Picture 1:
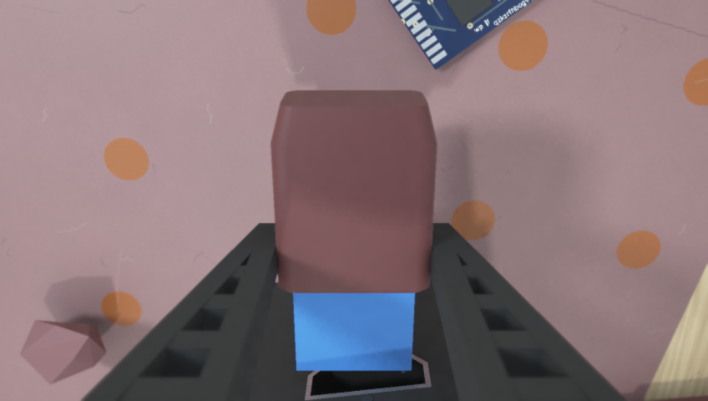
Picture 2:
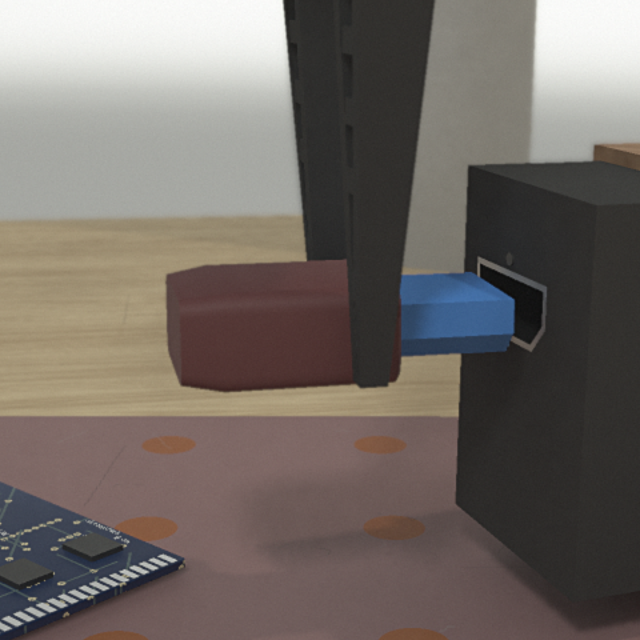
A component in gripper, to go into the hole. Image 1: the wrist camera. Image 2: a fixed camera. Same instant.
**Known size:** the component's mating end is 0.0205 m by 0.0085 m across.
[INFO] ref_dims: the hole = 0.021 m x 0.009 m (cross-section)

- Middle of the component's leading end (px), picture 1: [353, 356]
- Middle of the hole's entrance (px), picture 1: [367, 373]
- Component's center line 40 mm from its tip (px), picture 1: [353, 149]
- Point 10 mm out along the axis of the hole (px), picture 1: [359, 329]
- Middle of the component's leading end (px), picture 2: [492, 312]
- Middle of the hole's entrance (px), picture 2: [509, 305]
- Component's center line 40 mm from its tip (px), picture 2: [230, 325]
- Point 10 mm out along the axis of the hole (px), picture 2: [450, 309]
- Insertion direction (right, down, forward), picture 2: [0.92, -0.07, 0.39]
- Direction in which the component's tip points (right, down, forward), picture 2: [0.97, -0.05, 0.25]
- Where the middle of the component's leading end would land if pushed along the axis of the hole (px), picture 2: [515, 310]
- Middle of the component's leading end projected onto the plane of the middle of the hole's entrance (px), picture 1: [357, 373]

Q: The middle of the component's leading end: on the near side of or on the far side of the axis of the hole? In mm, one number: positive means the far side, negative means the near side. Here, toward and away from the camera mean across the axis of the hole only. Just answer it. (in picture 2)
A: -2

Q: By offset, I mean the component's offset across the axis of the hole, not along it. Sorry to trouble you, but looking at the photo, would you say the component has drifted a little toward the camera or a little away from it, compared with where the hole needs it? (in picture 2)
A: toward

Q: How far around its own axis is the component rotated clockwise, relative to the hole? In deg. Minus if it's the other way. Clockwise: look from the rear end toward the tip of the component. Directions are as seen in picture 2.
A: -1.2

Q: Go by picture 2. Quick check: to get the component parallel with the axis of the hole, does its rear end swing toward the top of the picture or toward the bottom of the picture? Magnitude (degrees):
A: Down, 1.7 deg

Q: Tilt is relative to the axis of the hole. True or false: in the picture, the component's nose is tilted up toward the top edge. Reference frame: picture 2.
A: False

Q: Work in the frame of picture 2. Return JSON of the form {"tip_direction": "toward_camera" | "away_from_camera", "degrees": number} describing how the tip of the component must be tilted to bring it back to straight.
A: {"tip_direction": "away_from_camera", "degrees": 8.4}

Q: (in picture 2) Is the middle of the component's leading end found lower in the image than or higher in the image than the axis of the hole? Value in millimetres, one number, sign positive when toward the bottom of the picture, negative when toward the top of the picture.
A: 1

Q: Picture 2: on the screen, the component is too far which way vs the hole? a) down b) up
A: a
